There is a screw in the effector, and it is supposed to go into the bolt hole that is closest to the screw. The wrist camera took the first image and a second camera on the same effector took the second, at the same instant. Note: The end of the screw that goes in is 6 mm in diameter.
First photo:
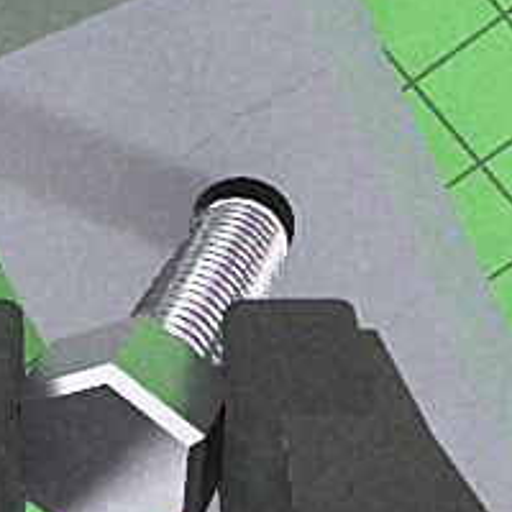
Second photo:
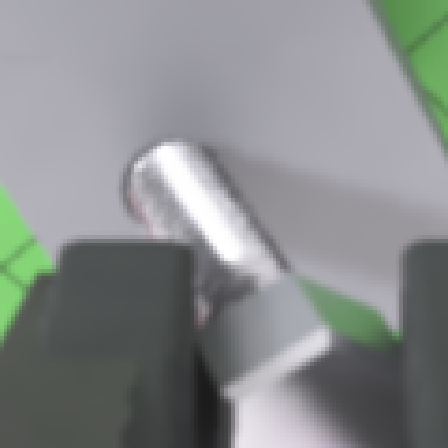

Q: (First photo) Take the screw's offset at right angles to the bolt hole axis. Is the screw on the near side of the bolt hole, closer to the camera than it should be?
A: No
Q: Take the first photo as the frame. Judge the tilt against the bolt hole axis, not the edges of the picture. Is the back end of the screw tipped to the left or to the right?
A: left
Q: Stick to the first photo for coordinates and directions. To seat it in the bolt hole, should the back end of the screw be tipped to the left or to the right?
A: right
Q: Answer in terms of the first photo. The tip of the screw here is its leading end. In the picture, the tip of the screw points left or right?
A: right
